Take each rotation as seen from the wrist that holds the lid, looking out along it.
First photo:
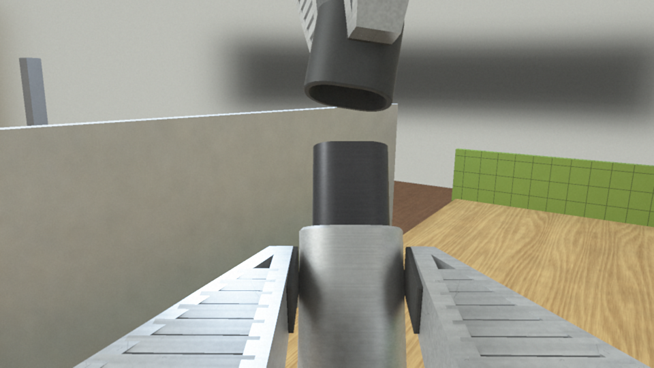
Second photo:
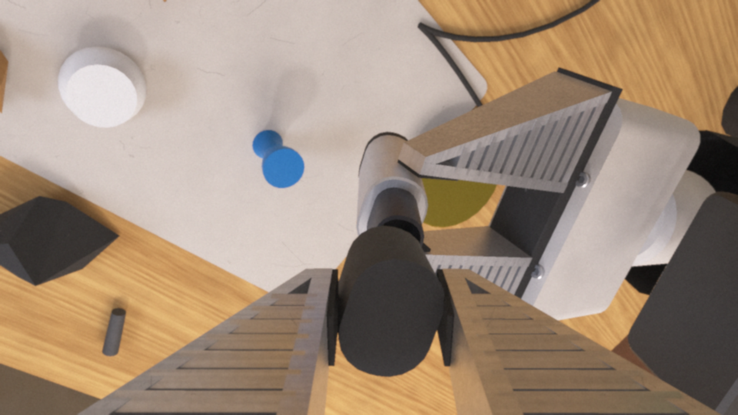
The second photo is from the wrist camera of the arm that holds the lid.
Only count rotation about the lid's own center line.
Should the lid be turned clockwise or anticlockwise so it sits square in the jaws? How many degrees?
17° anticlockwise

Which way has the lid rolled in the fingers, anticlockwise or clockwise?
clockwise

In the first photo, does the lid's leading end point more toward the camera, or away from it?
toward
